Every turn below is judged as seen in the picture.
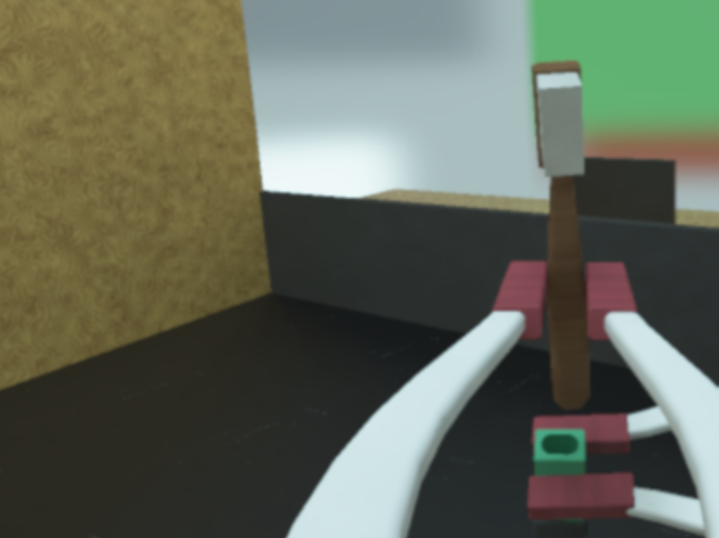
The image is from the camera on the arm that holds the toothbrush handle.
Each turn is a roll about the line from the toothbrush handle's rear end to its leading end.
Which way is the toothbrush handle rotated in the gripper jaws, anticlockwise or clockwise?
anticlockwise
